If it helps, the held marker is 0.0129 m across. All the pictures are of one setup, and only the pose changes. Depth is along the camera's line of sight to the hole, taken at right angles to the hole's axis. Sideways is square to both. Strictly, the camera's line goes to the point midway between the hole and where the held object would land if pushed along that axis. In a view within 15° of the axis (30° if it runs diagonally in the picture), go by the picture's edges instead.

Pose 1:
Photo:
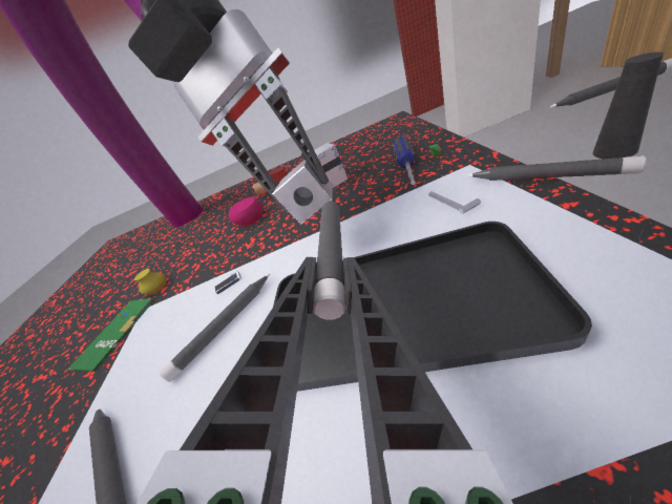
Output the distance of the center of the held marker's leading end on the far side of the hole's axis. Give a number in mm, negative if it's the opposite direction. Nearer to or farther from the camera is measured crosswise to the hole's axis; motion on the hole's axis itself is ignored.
-5

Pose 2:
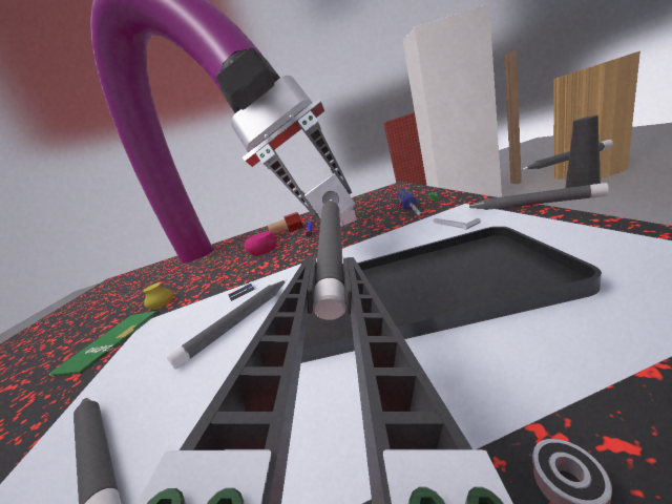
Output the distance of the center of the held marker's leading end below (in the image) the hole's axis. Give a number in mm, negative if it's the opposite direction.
0

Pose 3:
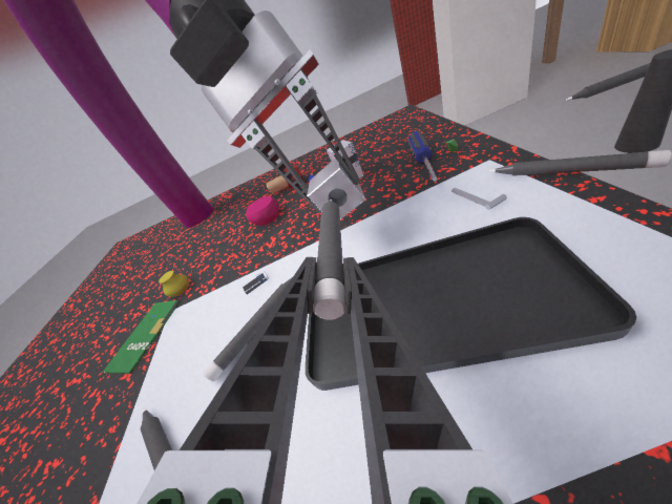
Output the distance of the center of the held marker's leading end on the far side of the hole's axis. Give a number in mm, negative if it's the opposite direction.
-3

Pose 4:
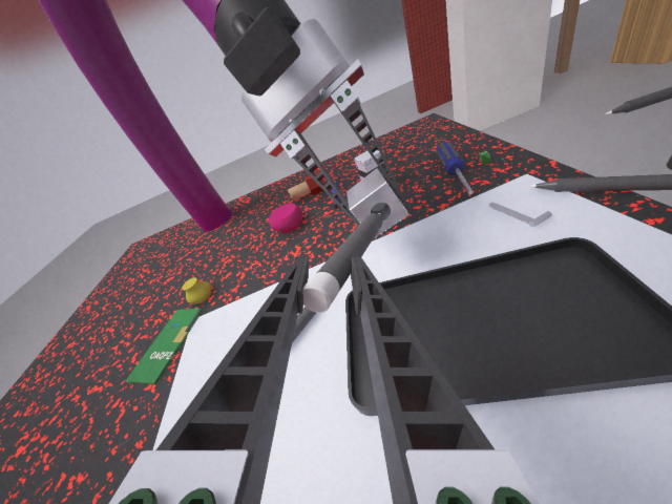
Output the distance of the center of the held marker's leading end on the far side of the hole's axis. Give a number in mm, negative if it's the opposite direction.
-2

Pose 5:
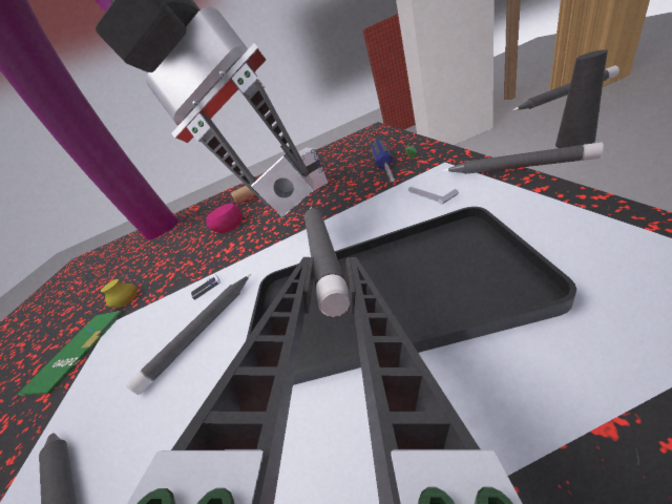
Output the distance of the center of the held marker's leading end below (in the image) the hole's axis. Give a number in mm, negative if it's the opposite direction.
+14
